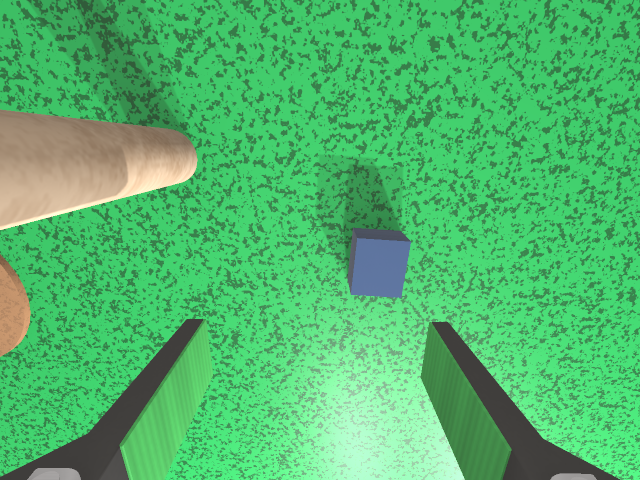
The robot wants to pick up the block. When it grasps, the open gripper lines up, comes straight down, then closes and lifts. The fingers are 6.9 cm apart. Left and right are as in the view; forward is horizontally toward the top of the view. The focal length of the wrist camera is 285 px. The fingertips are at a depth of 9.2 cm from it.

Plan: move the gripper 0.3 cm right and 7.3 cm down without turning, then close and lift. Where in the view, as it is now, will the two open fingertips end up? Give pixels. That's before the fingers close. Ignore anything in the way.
(263, 261) and (385, 262)

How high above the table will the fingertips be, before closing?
1.1 cm

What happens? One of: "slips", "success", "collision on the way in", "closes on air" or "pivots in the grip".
collision on the way in
